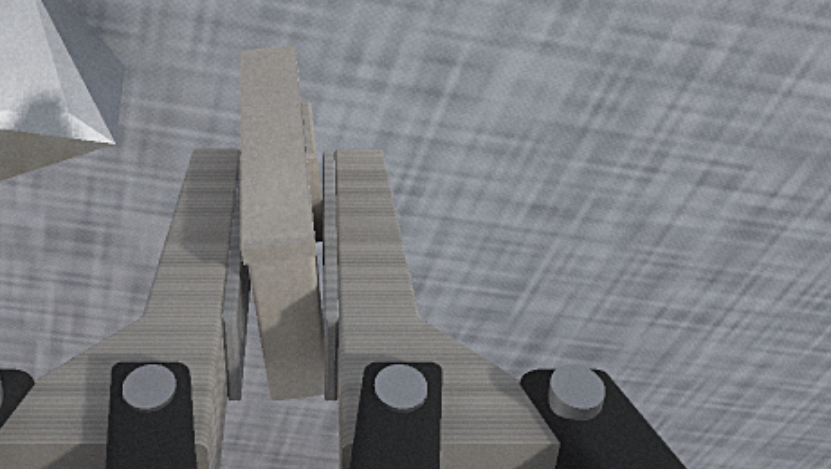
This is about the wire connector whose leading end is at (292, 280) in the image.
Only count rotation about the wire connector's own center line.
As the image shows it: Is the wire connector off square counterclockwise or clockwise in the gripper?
Counterclockwise
